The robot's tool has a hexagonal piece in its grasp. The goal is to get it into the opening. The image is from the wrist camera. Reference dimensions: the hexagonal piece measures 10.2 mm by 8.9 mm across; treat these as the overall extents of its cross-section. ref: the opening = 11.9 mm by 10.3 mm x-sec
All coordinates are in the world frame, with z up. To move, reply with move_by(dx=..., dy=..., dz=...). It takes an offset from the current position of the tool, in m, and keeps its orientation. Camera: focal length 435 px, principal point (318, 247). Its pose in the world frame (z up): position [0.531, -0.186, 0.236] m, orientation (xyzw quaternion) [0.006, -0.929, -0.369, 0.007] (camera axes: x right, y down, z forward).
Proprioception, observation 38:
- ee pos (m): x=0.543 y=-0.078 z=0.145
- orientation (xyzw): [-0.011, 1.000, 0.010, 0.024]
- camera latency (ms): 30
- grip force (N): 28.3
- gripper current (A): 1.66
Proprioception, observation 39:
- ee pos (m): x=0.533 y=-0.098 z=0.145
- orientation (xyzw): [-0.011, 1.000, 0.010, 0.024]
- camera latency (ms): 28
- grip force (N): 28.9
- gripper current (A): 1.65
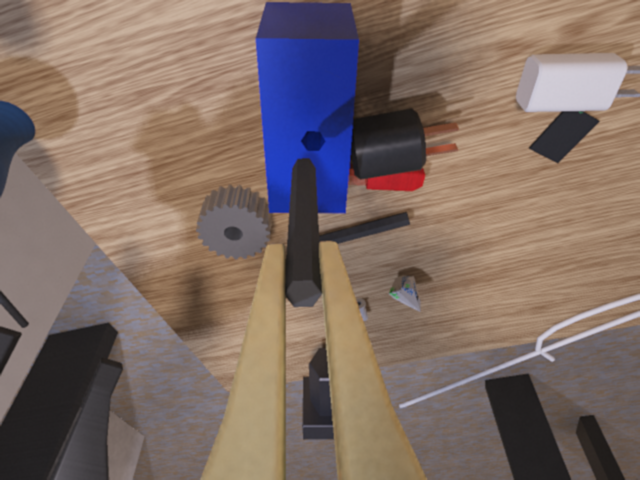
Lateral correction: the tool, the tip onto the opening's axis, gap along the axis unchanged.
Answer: move_by(dx=-0.004, dy=0.000, dz=0.000)
